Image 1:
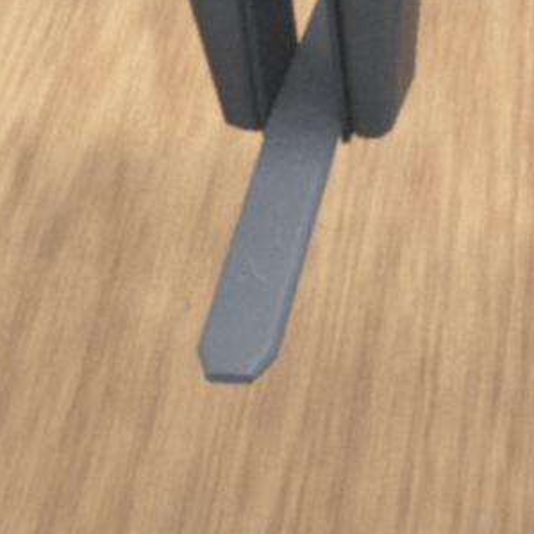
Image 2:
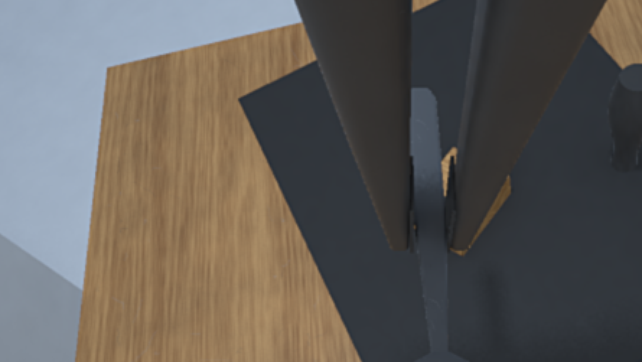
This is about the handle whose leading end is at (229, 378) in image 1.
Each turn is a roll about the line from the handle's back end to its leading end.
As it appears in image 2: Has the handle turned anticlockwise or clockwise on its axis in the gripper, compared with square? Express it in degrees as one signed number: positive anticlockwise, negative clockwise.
-2.7
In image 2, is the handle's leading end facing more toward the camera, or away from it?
Away
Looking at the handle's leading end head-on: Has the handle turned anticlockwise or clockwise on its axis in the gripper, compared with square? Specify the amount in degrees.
2.7° anticlockwise
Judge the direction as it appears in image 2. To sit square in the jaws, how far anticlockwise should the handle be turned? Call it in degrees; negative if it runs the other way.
2.7
